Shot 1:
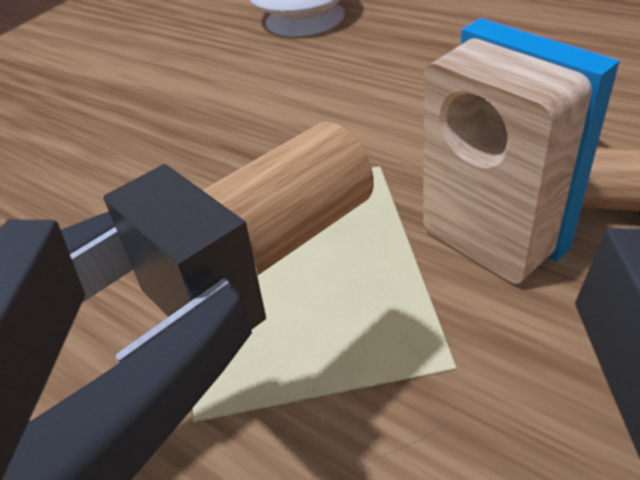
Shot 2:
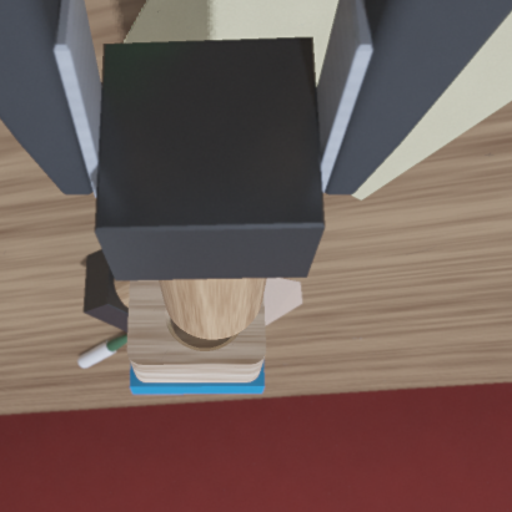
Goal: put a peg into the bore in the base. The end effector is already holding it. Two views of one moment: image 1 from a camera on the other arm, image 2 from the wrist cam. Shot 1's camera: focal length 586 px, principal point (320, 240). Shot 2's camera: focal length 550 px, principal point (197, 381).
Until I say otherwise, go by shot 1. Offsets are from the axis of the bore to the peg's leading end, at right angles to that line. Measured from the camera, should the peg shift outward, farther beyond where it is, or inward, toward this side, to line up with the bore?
Outward
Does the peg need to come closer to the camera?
No.
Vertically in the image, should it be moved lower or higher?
Lower
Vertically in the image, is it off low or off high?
High
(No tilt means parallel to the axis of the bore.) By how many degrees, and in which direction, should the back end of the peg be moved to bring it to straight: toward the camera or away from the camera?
3.6°, away from the camera
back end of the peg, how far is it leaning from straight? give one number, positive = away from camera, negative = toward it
-3.6°
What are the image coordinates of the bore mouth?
(472, 130)
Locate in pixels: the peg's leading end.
(341, 163)
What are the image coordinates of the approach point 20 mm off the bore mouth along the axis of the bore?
(438, 155)
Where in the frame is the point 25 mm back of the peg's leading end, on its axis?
(280, 201)
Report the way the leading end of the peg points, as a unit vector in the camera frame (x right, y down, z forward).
[0.73, -0.51, 0.47]
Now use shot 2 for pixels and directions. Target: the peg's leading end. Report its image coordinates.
(213, 291)
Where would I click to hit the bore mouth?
(204, 313)
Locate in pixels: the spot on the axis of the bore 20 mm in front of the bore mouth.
(204, 291)
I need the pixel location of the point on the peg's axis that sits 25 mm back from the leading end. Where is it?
(211, 250)
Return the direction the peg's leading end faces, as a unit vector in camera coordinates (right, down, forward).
[0.04, 0.24, 0.97]
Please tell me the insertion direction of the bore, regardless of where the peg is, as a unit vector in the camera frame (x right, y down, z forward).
[0.01, 0.29, 0.96]
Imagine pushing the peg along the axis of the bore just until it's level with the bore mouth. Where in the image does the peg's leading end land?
(210, 365)
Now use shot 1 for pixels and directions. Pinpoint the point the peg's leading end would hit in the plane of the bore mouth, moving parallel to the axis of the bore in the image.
(471, 76)
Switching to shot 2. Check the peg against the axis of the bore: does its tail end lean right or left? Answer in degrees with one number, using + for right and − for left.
-1.6
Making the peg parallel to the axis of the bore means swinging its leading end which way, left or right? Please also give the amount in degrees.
1.6° left
